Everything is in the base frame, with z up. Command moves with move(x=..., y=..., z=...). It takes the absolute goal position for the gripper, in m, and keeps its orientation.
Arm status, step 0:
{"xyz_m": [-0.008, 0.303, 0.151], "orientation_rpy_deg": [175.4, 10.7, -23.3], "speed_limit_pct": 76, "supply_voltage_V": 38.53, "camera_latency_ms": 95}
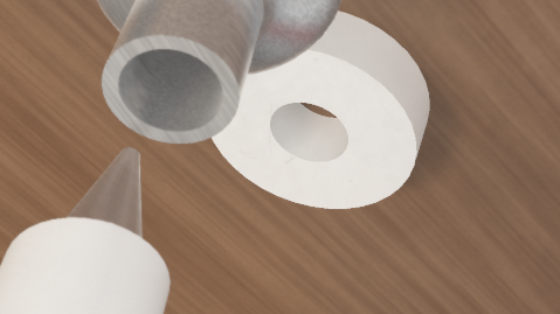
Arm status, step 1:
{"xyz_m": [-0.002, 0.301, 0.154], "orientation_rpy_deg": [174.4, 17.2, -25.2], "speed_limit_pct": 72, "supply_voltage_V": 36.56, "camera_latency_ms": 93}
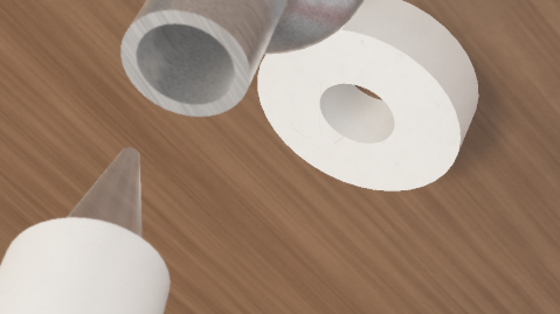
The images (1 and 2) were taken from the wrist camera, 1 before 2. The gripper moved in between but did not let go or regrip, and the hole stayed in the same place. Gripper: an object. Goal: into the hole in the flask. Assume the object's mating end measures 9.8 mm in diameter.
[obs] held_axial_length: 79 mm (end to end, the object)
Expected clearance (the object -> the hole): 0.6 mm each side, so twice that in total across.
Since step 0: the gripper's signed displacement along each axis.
[0.006, -0.002, 0.003]
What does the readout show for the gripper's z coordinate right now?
0.154
